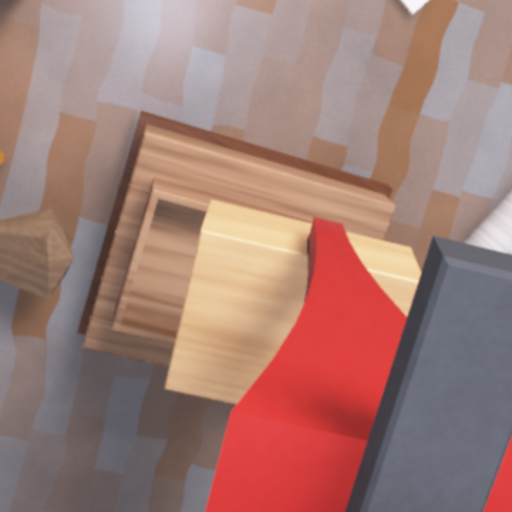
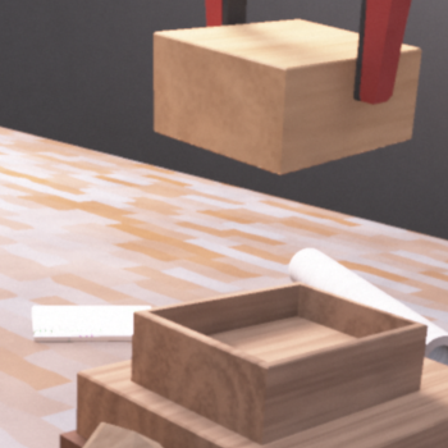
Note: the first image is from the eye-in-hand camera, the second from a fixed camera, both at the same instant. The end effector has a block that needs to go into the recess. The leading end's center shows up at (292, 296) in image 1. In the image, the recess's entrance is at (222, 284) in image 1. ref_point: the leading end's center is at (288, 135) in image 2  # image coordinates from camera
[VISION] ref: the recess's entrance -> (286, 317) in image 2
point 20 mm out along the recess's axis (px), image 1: (226, 306)
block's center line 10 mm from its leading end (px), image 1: (292, 311)
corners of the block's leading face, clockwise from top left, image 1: (211, 199), (410, 246), (367, 385), (178, 343)
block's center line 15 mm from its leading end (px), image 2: (291, 79)
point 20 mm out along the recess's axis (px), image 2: (292, 243)
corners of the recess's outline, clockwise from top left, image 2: (146, 311), (300, 284), (416, 323), (268, 362)
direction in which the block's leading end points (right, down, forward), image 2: [-0.11, 0.88, 0.46]
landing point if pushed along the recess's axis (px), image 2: (275, 296)
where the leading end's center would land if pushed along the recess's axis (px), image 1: (271, 247)
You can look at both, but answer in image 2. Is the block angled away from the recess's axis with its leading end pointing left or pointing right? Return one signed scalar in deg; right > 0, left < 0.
1.2
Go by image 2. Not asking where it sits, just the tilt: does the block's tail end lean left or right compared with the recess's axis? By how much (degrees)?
left, 1.2 degrees
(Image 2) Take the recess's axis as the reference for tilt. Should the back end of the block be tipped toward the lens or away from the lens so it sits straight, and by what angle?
Away from the lens, 9.2°
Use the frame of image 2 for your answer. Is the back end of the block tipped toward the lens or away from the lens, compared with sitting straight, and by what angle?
Toward the lens, 9.2°
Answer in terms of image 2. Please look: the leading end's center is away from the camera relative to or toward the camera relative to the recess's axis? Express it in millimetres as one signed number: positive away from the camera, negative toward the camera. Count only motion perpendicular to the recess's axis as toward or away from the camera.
19.9
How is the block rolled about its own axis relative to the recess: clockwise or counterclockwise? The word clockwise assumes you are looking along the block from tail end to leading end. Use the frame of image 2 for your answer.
counterclockwise
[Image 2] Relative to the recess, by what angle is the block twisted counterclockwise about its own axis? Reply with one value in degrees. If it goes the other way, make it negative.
4.3
